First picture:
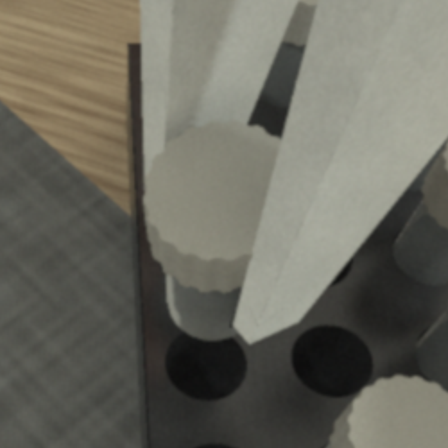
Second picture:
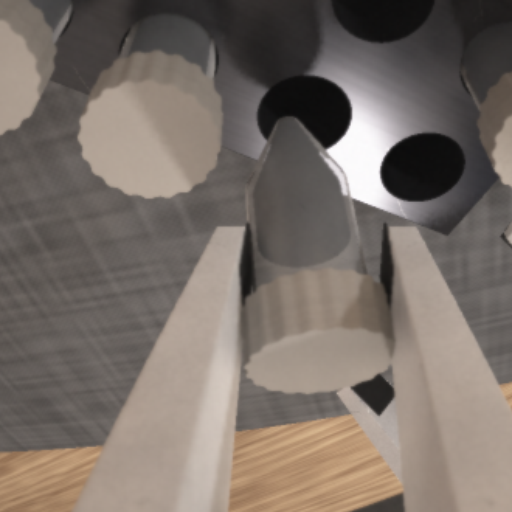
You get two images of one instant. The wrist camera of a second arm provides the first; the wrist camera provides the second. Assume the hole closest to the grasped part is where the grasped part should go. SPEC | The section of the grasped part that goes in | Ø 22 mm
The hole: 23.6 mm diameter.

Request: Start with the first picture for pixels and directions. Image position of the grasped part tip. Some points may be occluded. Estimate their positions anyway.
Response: x=210, y=331
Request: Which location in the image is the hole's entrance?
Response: x=206, y=363
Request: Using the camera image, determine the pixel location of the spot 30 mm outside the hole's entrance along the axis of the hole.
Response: x=224, y=300
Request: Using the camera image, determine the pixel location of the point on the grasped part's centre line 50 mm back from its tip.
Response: x=218, y=223
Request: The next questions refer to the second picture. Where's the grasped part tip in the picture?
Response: x=287, y=124
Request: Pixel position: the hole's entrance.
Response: x=304, y=116
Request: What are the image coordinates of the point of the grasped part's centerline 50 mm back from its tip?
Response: x=314, y=314
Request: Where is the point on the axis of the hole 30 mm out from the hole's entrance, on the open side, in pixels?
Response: x=313, y=195
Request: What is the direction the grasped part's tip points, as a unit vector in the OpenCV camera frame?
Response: [-0.13, -0.77, 0.62]
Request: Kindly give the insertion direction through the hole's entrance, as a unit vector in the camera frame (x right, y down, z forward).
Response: [-0.08, -0.65, 0.76]
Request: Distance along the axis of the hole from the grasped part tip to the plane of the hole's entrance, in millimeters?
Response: 8.0 mm
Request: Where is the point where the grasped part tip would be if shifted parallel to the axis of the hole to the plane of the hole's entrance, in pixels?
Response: x=286, y=106
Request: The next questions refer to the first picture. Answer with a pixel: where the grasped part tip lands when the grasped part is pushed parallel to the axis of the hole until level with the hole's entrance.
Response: x=206, y=346
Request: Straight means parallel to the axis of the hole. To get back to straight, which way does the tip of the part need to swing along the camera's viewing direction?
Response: Toward the camera
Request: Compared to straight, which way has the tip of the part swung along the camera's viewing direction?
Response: Away from the camera
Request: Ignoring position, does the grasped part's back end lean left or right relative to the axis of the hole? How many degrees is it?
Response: left, 5 degrees
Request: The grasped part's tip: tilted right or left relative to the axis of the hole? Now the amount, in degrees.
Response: right, 5 degrees
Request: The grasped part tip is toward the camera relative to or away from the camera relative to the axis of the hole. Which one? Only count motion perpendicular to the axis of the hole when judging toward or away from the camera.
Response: away
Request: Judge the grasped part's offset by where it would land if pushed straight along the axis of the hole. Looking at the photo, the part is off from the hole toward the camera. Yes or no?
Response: No
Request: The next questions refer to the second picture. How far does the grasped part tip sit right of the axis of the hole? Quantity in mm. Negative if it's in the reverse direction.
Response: -4.3
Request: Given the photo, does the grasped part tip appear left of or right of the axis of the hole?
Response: left
